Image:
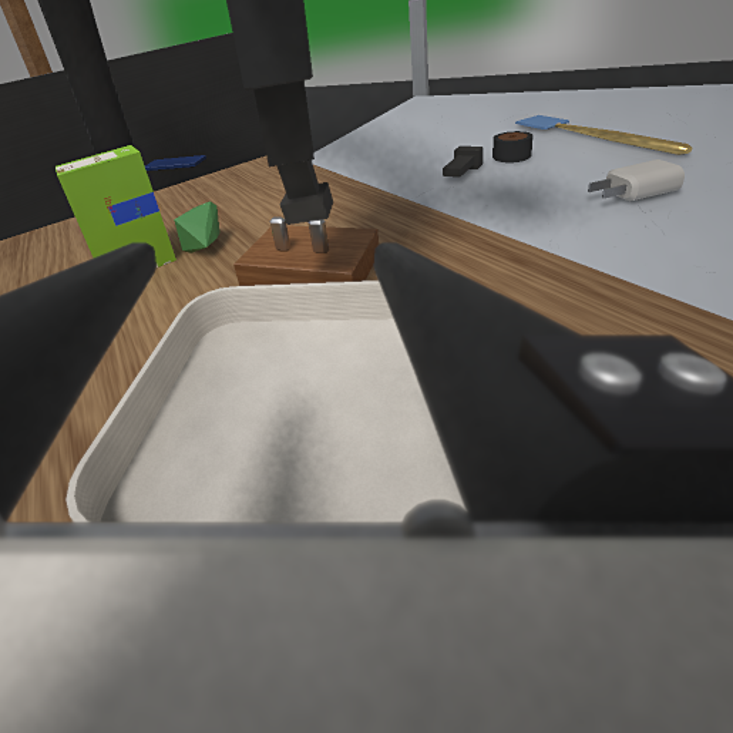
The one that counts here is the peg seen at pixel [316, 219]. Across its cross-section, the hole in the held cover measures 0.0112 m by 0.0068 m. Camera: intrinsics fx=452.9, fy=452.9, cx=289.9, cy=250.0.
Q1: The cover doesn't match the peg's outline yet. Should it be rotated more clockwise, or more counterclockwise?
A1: It should be rotated more clockwise.
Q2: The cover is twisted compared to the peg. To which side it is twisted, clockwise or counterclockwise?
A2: Counterclockwise
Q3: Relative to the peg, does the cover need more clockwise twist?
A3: Yes.
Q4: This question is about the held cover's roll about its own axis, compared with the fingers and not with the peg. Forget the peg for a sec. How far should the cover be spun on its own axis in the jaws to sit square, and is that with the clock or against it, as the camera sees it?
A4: 17 degrees against the clock
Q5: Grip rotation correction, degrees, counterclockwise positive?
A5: +17°
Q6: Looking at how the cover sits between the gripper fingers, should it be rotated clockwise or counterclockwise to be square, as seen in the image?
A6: Counterclockwise
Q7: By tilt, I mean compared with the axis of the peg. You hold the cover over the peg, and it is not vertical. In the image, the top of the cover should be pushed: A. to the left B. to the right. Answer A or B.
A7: B
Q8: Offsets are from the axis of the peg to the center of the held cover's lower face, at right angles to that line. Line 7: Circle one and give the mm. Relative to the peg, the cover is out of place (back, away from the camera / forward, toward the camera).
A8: Forward, toward the camera, 36.6 mm
